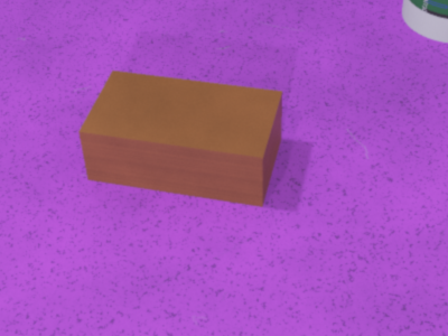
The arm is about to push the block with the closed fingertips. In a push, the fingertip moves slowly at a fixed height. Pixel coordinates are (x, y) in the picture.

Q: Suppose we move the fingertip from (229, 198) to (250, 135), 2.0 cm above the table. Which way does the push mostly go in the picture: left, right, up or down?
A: up

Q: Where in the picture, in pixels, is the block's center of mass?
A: (184, 135)

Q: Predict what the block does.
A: It slides, and turns counterclockwise by about 30° (seen from above).
